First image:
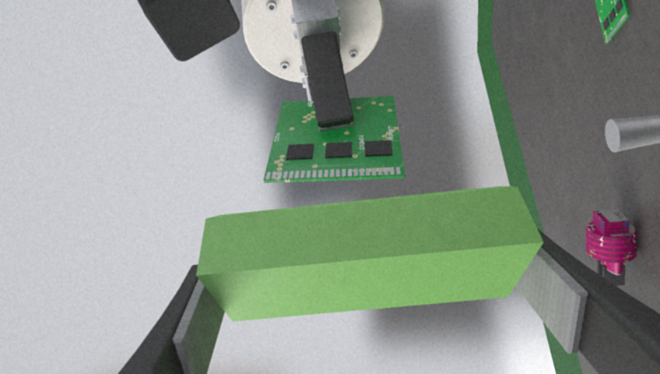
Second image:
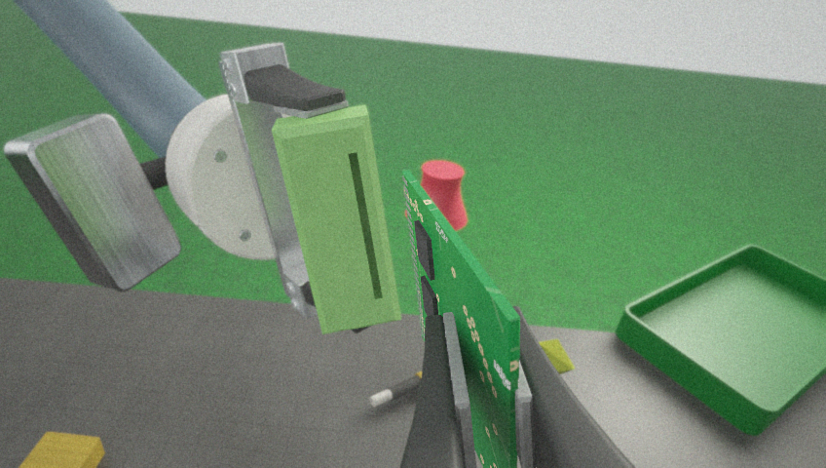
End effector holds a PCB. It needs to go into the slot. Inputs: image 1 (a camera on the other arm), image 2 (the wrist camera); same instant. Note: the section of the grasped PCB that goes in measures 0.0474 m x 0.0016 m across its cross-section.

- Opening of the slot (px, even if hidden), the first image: [355, 241]
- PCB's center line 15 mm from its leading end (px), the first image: [334, 151]
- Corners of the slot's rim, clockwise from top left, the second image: [348, 153], [356, 152], [382, 298], [375, 299]
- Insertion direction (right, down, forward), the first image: [0.05, 0.77, -0.64]
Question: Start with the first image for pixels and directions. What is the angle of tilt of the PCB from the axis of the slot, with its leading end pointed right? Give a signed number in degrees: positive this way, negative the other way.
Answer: -5.5
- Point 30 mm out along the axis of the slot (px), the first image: [345, 157]
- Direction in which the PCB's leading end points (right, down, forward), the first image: [-0.06, 0.68, -0.73]
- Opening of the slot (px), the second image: [366, 231]
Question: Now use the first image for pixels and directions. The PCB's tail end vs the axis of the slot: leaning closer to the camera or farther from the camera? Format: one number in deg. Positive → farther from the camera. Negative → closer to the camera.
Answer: 8.2
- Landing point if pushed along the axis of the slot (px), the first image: [340, 262]
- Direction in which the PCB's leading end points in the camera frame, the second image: [-0.28, -0.47, 0.84]
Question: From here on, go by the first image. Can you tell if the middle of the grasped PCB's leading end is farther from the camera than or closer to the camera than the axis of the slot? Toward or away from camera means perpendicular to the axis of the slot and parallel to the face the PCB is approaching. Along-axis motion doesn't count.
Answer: Farther
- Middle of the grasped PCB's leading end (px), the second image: [415, 261]
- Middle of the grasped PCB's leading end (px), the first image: [332, 179]
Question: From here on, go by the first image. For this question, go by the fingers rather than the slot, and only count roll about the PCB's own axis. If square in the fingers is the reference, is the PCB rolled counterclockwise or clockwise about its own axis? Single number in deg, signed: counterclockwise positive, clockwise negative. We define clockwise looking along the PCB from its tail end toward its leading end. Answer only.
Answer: -1.4
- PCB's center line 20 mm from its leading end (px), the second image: [445, 314]
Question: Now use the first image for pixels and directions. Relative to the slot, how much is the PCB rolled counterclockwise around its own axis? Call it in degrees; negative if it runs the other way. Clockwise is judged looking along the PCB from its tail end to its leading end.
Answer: 0.0
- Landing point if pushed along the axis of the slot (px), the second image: [400, 209]
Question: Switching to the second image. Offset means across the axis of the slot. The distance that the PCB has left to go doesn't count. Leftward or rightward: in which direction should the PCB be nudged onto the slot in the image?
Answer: Leftward
